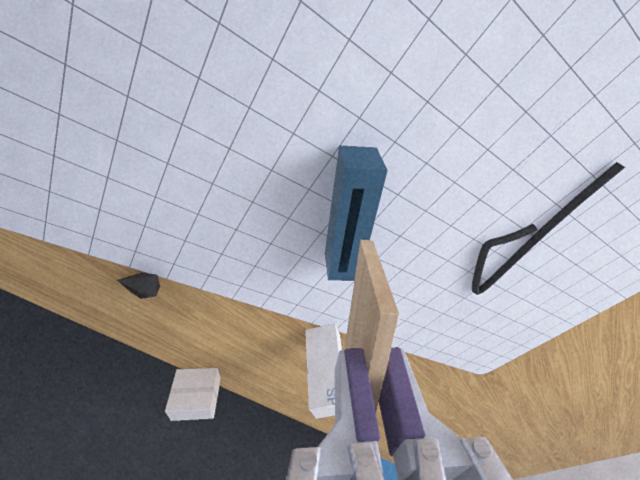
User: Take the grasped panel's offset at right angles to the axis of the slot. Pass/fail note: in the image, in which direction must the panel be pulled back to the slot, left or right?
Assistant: Right
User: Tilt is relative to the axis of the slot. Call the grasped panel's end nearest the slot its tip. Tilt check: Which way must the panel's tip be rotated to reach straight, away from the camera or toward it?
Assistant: The tip must be rotated 16° toward the camera.
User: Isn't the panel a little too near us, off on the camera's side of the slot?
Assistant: No
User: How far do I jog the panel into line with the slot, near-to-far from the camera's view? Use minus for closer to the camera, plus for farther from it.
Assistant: -4.9 mm
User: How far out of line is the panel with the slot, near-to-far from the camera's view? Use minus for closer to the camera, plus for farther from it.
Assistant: +4.9 mm
